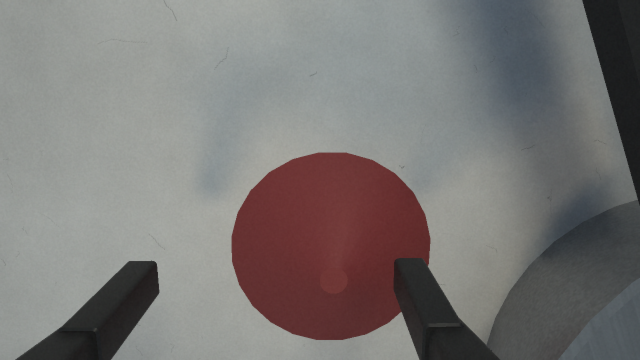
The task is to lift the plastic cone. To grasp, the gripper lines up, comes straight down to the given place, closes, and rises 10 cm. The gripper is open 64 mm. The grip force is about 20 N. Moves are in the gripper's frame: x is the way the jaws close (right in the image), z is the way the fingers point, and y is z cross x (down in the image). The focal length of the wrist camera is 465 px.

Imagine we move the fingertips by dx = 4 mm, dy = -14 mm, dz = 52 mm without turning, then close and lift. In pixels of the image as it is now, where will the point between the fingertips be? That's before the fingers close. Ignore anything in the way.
(296, 184)

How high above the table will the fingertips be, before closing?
-3 mm

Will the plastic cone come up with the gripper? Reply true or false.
false

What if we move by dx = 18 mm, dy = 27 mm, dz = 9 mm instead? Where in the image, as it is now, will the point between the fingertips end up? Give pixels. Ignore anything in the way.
(339, 346)

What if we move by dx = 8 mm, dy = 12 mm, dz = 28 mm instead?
(307, 274)

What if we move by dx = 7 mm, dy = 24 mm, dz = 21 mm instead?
(306, 318)

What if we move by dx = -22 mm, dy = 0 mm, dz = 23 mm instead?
(213, 246)
